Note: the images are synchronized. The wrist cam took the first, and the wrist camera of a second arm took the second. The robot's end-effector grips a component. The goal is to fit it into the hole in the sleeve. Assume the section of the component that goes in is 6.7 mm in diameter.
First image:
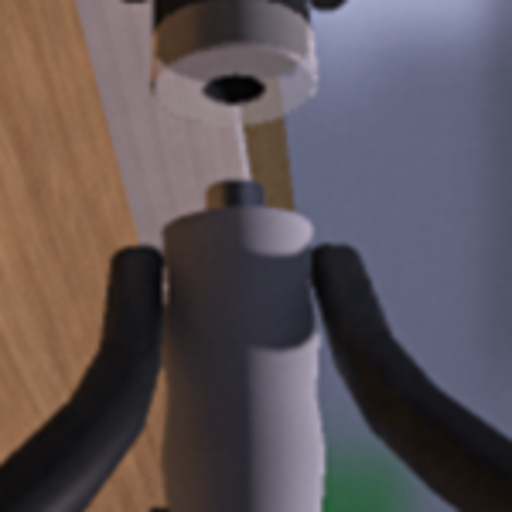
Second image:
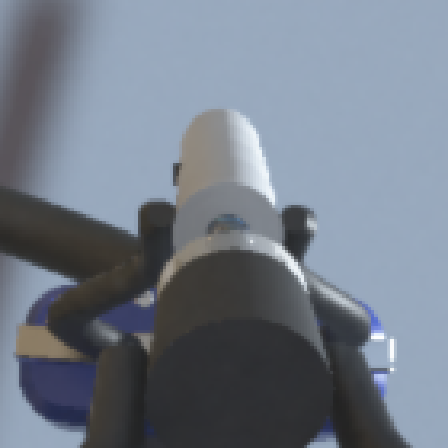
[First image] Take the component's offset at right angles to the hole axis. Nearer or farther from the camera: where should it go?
nearer
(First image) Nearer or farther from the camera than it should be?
farther
